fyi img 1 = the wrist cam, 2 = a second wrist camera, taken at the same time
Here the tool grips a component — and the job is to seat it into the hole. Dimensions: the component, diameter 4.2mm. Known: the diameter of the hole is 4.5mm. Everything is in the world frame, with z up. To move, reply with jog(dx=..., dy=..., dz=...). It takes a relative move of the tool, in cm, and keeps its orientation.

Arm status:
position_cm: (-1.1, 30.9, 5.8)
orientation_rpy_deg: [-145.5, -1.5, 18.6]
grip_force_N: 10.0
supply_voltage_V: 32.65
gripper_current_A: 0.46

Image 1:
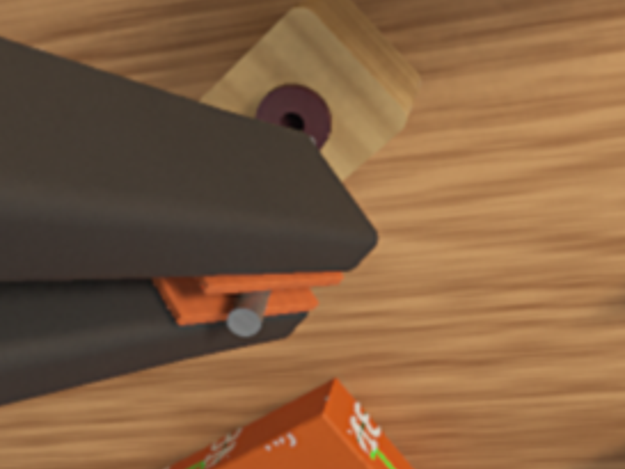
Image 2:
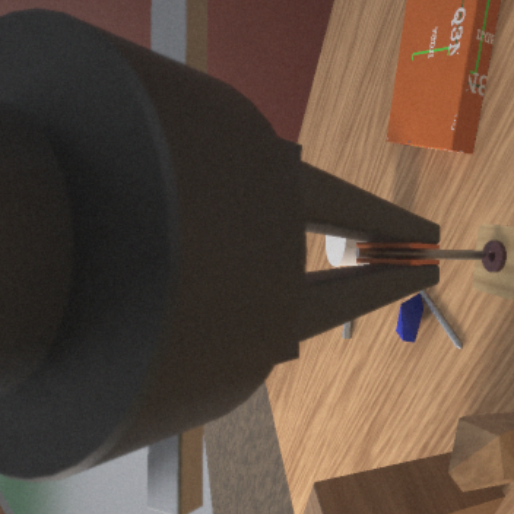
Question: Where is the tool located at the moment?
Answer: (-1.1, 30.9, 5.8)
